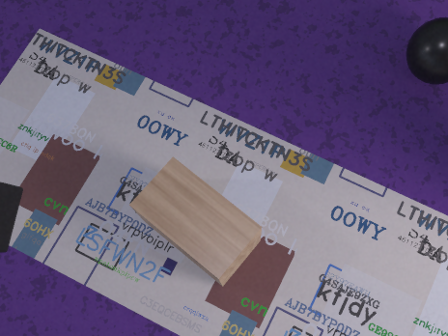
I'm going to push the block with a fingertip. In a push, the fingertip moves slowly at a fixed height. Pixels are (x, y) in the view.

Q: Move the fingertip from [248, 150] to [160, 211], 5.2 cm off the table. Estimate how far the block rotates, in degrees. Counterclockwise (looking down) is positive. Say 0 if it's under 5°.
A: 46
